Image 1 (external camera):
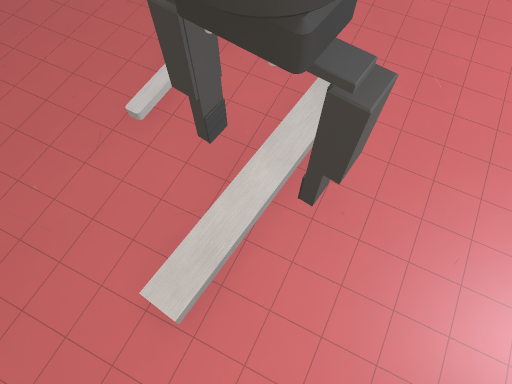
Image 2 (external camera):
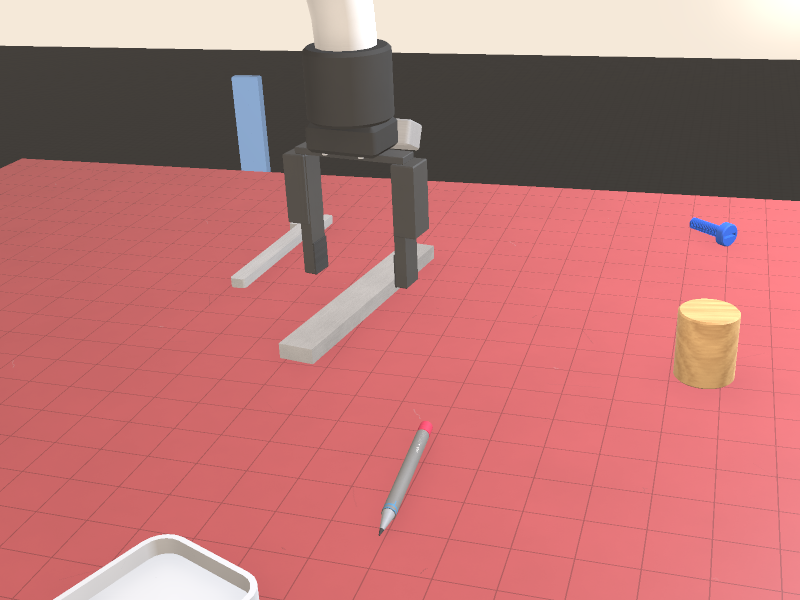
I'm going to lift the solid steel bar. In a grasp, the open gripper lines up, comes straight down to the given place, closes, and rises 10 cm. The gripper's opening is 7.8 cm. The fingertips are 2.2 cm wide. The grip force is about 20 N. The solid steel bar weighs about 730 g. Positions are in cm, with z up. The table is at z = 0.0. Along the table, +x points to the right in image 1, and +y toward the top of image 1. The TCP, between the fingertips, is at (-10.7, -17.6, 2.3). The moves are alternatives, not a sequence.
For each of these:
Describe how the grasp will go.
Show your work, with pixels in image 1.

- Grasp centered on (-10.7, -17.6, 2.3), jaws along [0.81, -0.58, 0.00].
Open fingertips: (219, 134) and (305, 187)
Their height above the table: 2.3 cm
Way in: clear.
Between the pads: nothing. They close 1.0 cm short of it.
Answer: The fingers miss it, and close on air.

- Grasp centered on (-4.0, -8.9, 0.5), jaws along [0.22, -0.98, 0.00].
Open fingertips: (321, 57) and (349, 122)
Their height above the table: 0.5 cm
Way in: clear.
The fingers overlap it by 0.8 cm from their tips.
They meet a corner or a slope.
That's too steep for friction to hold.
Answer: It slips out as the fingers close.

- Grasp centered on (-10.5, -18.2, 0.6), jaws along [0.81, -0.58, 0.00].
Open fingertips: (222, 153) and (305, 204)
Their height above the table: 0.6 cm
Way in: clear.
The fingers overlap it by 0.7 cm from their tips.
Width at the pads: 3.0 cm
Once gripped, the pads press on it head-on.
Weight: about 730 g
Center of mass: (262, 178), 0.1 cm horizontally from the middle of where it's gripped
The pads can hold that.
Answer: It's held firmly, and lifts cleanly.

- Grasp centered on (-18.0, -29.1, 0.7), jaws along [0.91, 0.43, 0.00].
Open fingertips: (83, 356) and (203, 300)
Their height above the table: 0.7 cm
Way in: a finger hits the solid steel bar at (199, 290).
Answer: A finger hits the solid steel bar on the way in.

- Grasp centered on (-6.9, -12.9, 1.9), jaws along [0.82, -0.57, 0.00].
Open fingertips: (266, 92) and (349, 135)
Their height above the table: 1.9 cm
Way in: clear.
Between the pads: nothing. They close 0.6 cm short of it.
Answer: The fingers miss it, and close on air.
